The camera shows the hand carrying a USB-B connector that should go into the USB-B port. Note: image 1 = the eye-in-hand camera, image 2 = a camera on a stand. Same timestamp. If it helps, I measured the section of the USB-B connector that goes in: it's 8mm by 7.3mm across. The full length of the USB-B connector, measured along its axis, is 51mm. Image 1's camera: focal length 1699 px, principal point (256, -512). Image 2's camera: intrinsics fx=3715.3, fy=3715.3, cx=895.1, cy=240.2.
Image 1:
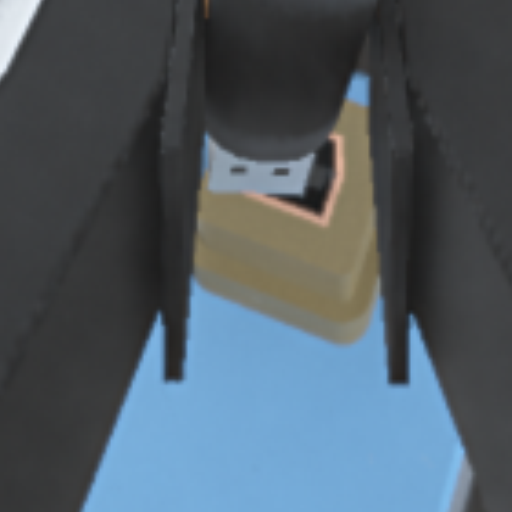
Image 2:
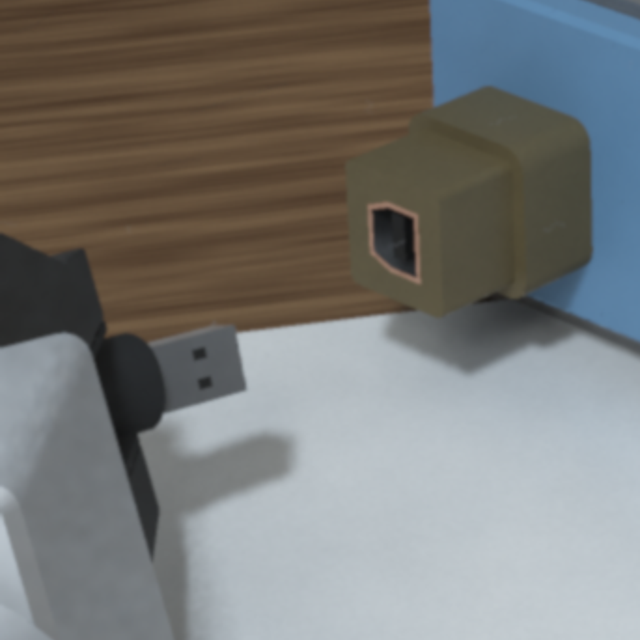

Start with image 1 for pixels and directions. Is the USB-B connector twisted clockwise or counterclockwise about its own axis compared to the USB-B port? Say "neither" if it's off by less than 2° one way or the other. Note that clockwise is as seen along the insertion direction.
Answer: Counterclockwise
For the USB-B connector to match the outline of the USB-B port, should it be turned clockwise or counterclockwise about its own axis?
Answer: Clockwise
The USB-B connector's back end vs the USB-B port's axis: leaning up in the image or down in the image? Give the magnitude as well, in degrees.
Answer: Up, 4°
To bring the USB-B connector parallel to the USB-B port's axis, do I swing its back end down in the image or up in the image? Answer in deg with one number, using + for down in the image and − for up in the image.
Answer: 4
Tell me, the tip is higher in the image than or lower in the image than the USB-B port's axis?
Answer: Lower
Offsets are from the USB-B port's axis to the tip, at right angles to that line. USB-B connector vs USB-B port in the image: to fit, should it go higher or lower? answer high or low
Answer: high
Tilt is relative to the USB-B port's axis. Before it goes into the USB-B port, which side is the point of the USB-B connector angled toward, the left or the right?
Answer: It's angled toward the left.
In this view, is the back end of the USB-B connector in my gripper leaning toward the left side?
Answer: No
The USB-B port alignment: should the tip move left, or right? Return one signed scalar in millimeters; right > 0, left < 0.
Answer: 3
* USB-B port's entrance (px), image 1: (296, 166)
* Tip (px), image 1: (254, 150)
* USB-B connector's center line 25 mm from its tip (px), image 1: (283, 32)
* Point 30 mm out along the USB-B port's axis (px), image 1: (289, 74)
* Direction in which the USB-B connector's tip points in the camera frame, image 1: [-0.09, 0.65, 0.76]
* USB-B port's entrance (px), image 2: (394, 239)
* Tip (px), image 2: (225, 357)
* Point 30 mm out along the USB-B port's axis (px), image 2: (215, 319)
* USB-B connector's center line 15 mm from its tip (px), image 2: (118, 386)
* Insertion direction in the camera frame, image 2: [0.63, -0.33, 0.70]
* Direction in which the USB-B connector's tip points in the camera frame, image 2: [0.71, -0.21, 0.68]
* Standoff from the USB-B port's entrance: 36 mm
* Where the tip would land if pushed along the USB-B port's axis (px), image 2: (443, 257)
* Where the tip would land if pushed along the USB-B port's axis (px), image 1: (269, 251)
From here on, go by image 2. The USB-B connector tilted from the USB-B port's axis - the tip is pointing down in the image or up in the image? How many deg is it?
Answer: Down, 8°
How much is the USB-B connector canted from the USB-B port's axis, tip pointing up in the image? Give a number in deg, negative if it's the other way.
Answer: -8
